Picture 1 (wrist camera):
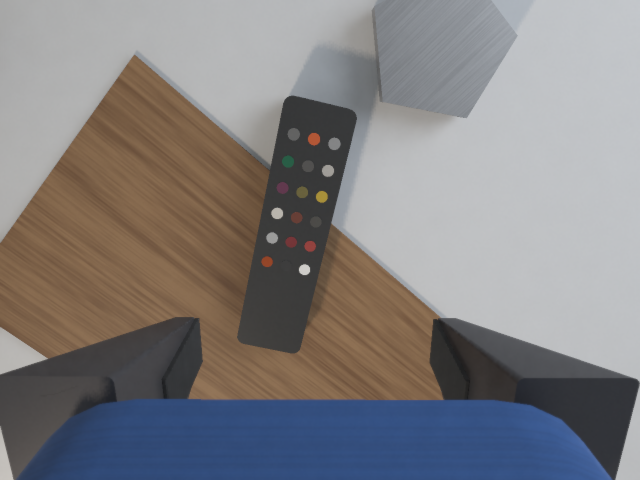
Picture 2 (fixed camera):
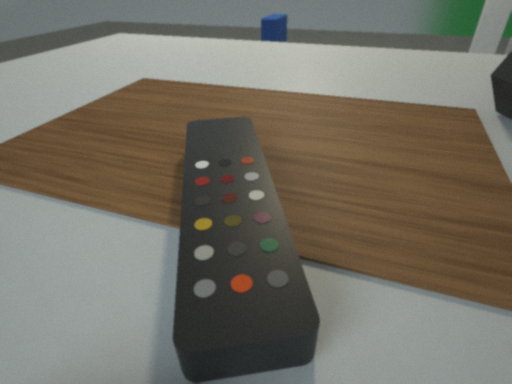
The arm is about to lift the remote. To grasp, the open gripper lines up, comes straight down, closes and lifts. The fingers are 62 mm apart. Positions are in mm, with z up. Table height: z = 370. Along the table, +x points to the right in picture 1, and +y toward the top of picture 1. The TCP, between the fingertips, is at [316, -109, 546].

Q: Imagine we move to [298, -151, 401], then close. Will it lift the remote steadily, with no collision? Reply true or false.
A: false

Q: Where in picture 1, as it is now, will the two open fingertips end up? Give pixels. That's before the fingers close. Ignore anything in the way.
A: [235, 279] and [338, 279]

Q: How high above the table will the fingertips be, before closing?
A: 31 mm

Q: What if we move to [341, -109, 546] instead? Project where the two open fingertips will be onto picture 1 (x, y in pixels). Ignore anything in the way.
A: [292, 341] and [523, 341]

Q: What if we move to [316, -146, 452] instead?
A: [253, 310] and [380, 311]

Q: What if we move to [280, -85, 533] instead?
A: [76, 241] and [298, 242]

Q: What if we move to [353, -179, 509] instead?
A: [332, 449] and [489, 449]

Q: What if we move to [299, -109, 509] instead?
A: [178, 286] and [357, 287]

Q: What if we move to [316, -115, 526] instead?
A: [218, 325] and [414, 326]

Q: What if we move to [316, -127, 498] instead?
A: [235, 318] and [398, 318]

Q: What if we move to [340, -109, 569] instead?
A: [284, 392] and [562, 392]
